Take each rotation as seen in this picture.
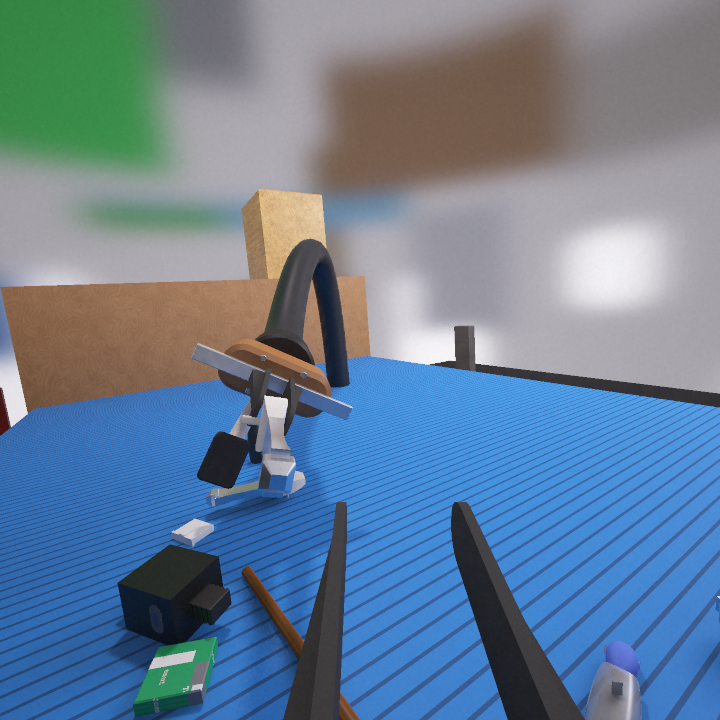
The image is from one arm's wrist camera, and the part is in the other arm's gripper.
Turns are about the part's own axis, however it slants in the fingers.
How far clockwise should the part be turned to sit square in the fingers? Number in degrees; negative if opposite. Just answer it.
13

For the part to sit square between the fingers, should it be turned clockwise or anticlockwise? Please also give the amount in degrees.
clockwise, 13 deg
